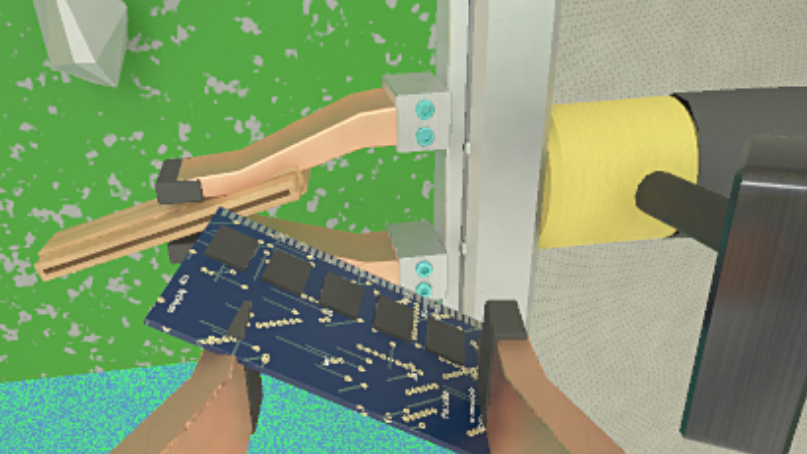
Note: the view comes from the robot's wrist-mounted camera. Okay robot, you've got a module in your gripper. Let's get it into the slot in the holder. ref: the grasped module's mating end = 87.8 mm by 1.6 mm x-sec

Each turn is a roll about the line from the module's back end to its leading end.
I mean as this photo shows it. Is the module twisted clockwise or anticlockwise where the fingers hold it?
clockwise

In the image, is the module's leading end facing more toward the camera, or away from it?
away
